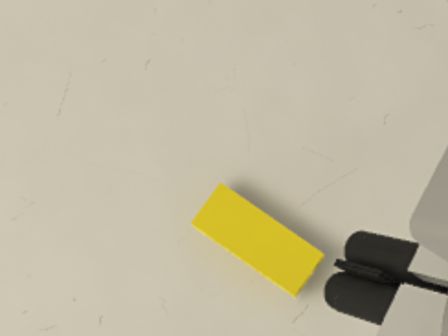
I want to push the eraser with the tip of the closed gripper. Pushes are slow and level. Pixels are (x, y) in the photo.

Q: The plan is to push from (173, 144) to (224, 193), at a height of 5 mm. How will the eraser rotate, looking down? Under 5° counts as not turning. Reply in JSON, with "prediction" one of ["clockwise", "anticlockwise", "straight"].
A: {"prediction": "straight"}
